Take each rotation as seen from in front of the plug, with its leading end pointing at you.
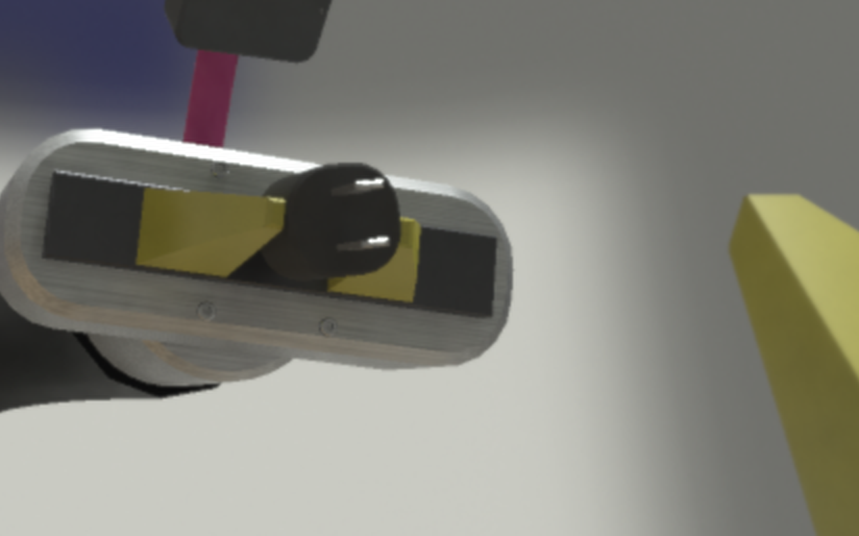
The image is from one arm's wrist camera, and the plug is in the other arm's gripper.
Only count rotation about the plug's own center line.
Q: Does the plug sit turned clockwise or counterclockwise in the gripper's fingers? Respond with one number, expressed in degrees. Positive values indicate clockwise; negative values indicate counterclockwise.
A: -13
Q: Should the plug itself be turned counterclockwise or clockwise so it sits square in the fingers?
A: Clockwise
